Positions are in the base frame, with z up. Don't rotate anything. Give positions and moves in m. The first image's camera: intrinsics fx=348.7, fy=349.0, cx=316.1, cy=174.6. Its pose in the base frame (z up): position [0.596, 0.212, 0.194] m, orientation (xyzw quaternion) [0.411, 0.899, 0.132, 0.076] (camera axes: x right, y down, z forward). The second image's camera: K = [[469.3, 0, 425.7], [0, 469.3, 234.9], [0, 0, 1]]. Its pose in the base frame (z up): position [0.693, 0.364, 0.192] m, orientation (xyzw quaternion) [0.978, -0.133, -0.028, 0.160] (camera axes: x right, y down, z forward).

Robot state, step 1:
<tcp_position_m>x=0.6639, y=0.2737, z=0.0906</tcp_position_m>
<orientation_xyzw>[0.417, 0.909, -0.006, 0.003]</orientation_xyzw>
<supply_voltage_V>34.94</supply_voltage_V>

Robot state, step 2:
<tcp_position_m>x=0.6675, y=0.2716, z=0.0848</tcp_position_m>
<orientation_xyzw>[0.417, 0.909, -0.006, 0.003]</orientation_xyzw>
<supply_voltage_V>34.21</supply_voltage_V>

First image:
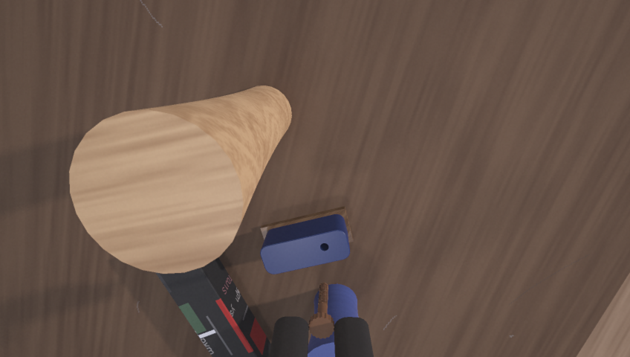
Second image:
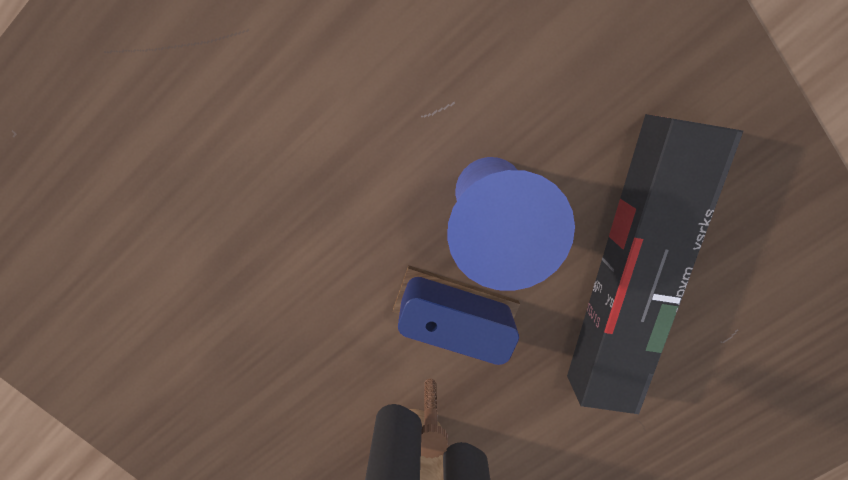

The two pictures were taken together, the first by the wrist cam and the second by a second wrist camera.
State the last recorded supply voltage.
34.21 V
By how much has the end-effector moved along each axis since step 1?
x=0.0036, y=-0.0021, z=-0.0058
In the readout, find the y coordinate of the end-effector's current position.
0.2716
